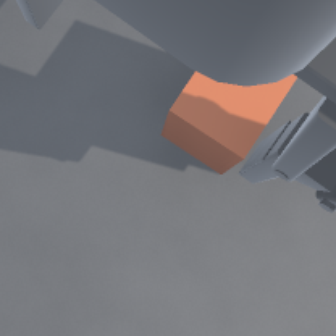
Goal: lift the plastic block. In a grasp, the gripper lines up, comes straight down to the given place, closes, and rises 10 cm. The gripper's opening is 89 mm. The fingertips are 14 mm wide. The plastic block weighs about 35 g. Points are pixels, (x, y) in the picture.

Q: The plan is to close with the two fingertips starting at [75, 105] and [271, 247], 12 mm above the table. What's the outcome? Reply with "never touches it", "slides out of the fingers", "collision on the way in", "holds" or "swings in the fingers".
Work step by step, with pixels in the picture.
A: Way in: clear.
Between the pads: nothing. They close 5 mm to the side of it.
Answer: never touches it
